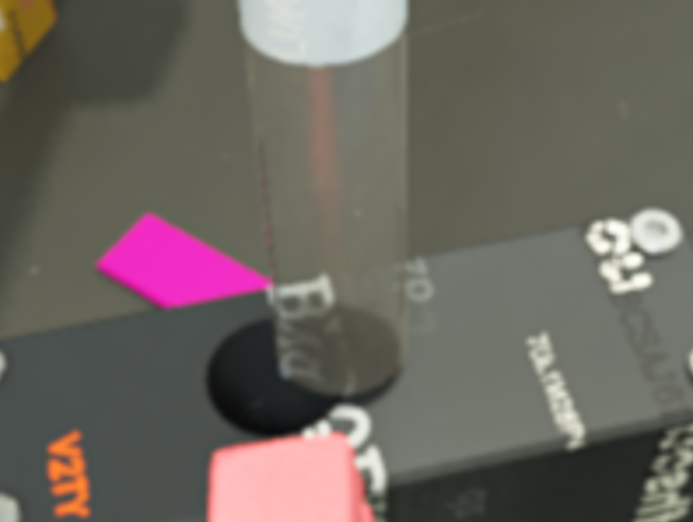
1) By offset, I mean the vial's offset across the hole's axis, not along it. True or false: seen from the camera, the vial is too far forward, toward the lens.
False

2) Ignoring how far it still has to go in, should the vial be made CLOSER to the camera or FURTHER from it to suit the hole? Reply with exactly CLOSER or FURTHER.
CLOSER

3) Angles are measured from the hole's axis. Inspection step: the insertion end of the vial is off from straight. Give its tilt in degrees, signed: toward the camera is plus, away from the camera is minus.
9.4°

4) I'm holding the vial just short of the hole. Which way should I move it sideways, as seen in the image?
Left.

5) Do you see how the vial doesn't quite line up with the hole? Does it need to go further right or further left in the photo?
It needs to go further left.
